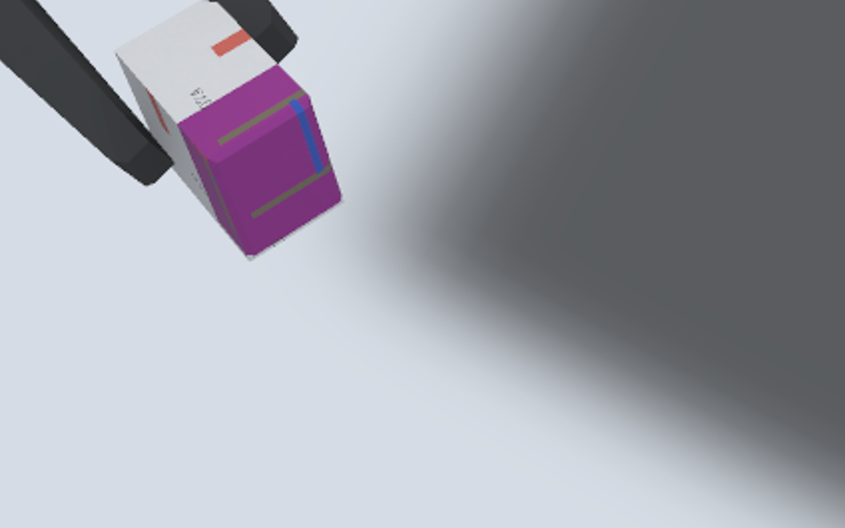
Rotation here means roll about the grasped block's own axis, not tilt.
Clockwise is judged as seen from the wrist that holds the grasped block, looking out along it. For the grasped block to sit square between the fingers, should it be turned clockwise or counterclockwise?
clockwise
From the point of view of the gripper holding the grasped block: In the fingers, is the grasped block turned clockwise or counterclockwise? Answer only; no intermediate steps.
counterclockwise
